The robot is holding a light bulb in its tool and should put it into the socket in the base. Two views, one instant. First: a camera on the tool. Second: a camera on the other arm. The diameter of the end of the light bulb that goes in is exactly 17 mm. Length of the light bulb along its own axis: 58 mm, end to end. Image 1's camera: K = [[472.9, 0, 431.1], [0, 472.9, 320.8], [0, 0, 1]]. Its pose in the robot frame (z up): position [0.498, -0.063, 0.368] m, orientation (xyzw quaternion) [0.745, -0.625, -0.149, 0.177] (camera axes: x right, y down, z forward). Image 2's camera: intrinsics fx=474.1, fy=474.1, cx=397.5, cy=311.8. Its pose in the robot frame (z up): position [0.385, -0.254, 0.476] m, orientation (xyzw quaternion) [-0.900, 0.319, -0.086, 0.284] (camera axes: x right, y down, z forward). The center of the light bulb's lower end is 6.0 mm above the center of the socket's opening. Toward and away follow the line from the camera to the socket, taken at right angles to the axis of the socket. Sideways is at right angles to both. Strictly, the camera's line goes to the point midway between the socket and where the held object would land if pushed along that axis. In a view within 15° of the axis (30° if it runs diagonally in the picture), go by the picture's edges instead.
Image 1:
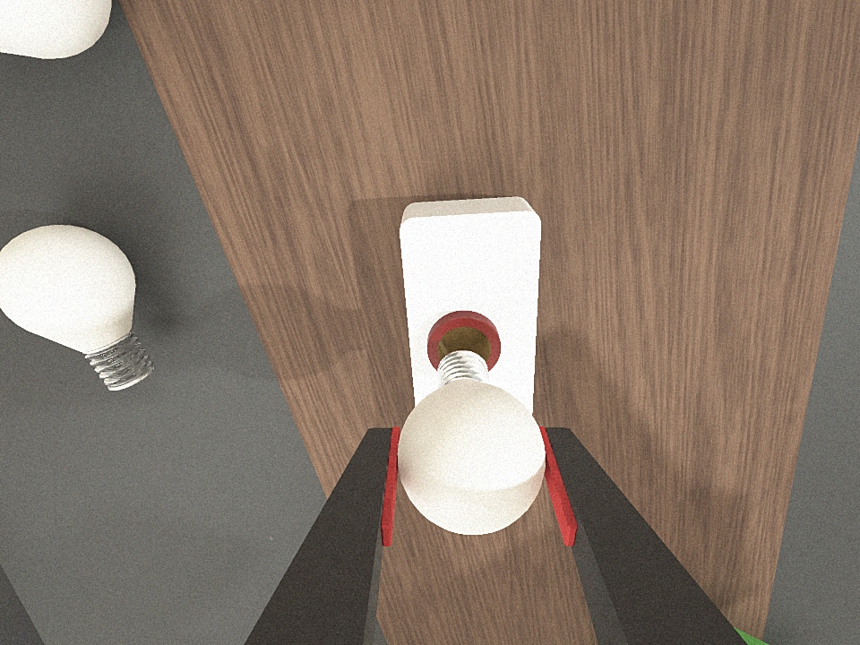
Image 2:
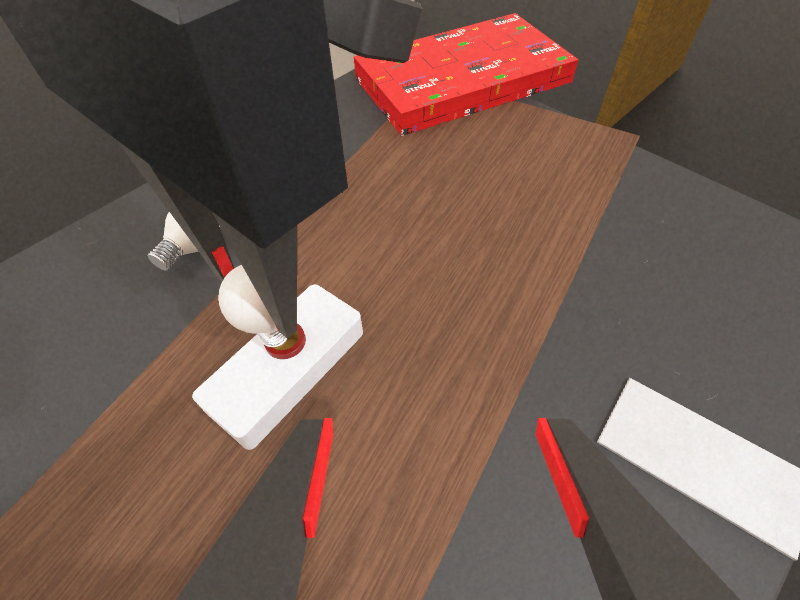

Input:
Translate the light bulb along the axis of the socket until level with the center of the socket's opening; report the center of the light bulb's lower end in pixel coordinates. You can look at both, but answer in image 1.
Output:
(461, 361)

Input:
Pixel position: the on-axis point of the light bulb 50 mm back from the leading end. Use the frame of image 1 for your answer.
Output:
(473, 488)

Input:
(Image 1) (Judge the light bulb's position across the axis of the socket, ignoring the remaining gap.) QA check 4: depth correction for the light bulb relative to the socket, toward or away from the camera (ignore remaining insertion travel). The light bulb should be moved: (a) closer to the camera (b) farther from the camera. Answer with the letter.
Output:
a

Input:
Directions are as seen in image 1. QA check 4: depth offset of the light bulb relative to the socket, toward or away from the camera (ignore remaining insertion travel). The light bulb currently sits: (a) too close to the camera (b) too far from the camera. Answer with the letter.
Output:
b

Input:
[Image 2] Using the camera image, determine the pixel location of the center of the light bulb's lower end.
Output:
(275, 335)

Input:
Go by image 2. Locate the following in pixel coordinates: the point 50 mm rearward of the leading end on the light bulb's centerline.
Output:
(250, 285)

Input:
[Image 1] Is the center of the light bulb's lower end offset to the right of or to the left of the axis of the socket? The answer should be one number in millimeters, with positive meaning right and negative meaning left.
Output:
-1.5

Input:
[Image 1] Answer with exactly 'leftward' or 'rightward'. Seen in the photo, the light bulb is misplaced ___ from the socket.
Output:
leftward

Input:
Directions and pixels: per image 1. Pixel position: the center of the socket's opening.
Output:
(464, 350)

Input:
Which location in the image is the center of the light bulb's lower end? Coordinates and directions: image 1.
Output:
(462, 370)

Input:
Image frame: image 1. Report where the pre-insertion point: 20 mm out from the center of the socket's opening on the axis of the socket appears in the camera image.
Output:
(468, 384)

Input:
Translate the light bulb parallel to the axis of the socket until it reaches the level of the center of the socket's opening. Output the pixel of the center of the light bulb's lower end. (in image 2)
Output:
(277, 340)

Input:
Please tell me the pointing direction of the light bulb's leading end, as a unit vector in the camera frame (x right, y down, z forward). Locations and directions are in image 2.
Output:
[0.04, 0.56, 0.83]

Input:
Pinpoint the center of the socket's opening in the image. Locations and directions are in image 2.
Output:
(283, 337)

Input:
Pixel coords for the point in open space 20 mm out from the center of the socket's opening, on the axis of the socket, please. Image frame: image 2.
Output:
(275, 319)

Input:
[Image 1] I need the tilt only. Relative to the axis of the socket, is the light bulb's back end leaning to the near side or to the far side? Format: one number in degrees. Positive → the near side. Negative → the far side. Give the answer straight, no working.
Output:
-1
